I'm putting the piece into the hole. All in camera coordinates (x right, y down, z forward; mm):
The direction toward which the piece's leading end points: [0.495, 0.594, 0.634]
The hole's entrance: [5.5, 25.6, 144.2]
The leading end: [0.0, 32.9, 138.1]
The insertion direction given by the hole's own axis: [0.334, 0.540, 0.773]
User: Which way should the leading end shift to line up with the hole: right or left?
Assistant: right

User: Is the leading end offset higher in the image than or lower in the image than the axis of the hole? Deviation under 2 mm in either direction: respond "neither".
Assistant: lower

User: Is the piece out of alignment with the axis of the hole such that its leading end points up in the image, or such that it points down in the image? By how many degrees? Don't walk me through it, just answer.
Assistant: 7° down

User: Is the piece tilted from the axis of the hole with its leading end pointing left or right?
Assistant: right
